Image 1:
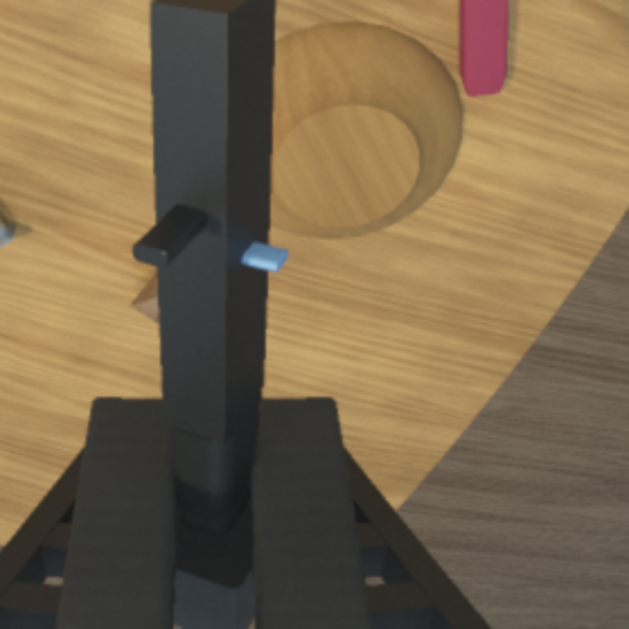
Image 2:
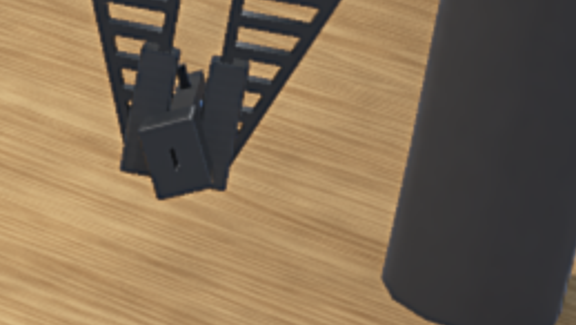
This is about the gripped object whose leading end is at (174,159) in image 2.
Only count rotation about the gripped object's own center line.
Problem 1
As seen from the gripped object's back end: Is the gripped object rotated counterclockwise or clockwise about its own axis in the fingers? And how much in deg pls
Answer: Clockwise, 26°
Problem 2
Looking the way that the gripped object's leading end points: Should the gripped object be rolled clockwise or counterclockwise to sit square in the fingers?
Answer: Counterclockwise
